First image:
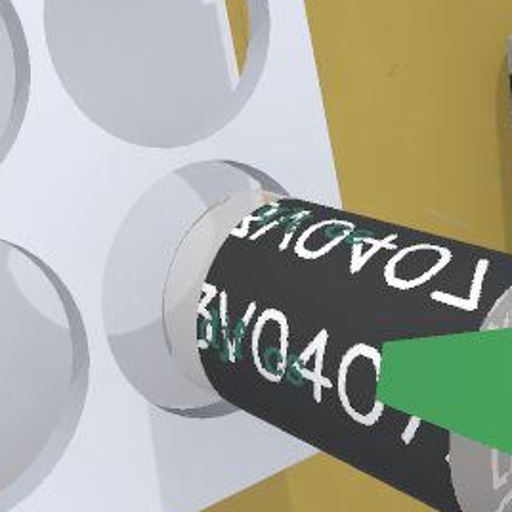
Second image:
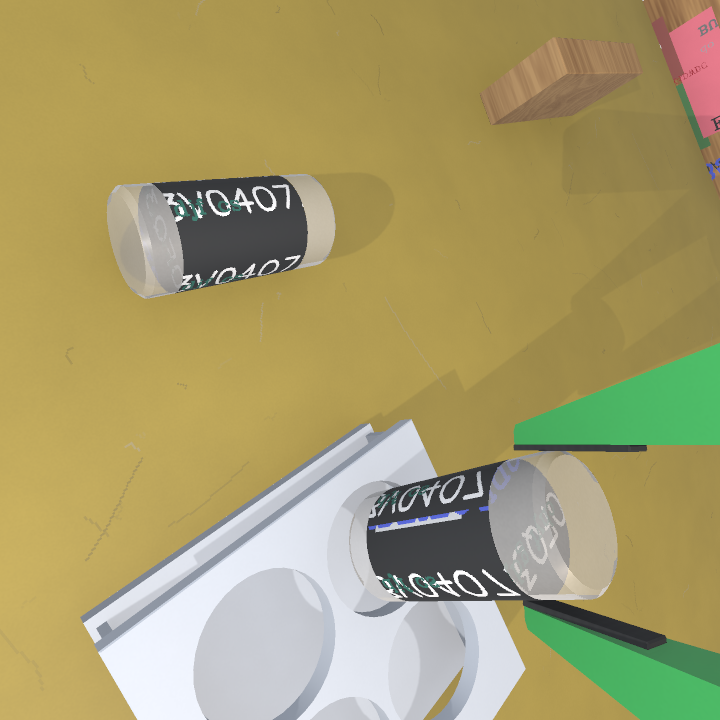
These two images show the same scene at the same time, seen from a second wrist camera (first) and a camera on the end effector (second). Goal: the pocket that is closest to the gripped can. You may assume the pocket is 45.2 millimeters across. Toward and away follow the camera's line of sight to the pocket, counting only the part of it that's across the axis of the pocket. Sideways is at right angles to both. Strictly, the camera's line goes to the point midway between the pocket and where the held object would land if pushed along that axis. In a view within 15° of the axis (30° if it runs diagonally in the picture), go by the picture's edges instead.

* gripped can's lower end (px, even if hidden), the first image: (234, 287)
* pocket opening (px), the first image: (216, 287)
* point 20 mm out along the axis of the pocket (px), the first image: (282, 304)
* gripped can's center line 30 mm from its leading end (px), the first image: (366, 337)
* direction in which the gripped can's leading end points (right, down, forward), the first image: [-0.63, -0.09, 0.77]
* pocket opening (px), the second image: (381, 546)
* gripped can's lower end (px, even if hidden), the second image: (385, 544)
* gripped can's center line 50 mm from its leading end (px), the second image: (506, 528)
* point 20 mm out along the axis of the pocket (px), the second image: (420, 555)
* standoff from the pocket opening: 3.5 mm
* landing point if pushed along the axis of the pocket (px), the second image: (379, 543)
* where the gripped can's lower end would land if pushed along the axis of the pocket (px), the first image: (223, 284)
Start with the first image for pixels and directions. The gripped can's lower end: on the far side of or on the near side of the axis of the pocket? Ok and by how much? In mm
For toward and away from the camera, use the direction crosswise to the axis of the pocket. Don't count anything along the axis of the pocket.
far side, 1.3 mm
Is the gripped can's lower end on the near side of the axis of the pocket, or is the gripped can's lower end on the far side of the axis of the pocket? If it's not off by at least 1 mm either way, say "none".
far side
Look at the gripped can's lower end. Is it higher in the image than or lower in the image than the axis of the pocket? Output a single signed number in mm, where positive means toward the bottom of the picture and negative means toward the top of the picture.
-0.8
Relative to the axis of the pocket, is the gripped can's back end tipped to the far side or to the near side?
far side
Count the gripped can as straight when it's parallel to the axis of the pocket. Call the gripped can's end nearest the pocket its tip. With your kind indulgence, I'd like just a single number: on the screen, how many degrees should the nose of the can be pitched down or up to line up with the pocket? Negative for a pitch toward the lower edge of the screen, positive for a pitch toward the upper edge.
-5°
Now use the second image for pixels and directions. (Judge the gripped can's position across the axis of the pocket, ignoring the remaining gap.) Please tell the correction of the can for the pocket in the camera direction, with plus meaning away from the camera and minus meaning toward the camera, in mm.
+1.1 mm
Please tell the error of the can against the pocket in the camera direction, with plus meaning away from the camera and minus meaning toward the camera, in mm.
-1.1 mm
